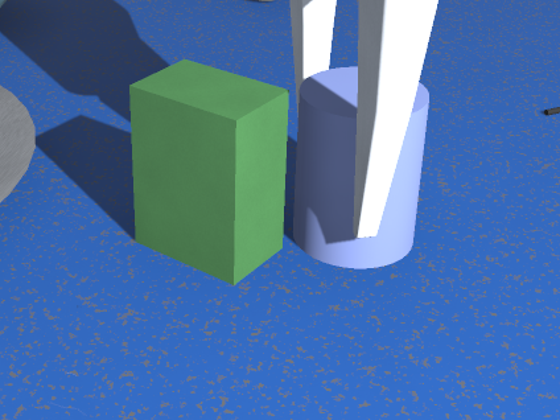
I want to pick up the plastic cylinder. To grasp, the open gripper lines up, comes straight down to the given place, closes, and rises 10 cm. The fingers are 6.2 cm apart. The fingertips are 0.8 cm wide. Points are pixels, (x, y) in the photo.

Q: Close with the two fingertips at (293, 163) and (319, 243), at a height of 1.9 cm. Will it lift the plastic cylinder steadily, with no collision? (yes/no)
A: no
